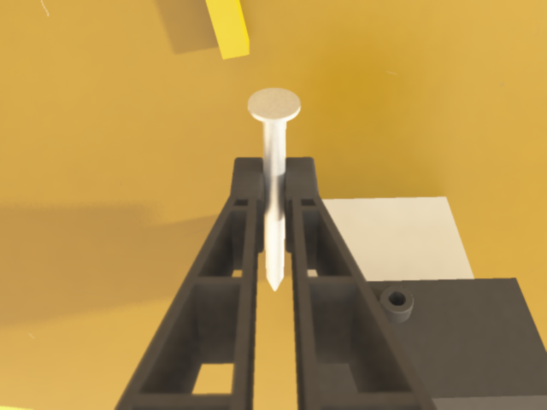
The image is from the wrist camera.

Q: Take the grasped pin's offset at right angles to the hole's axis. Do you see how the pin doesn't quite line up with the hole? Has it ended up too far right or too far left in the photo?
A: It's ended up too far left.
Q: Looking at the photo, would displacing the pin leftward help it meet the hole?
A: No
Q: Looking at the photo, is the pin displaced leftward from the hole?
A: Yes
